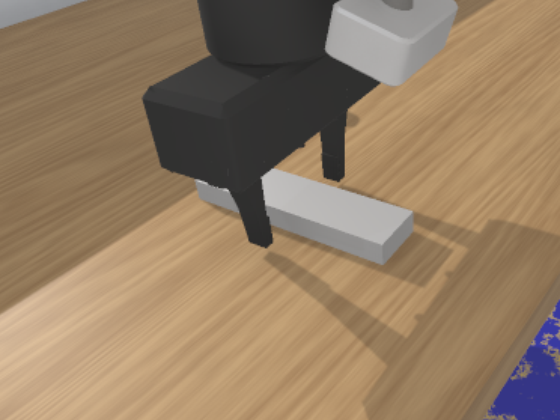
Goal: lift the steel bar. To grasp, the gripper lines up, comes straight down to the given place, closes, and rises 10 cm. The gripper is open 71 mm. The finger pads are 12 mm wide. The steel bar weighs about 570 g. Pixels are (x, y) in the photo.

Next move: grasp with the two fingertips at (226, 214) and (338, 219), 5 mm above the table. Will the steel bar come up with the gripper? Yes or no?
No
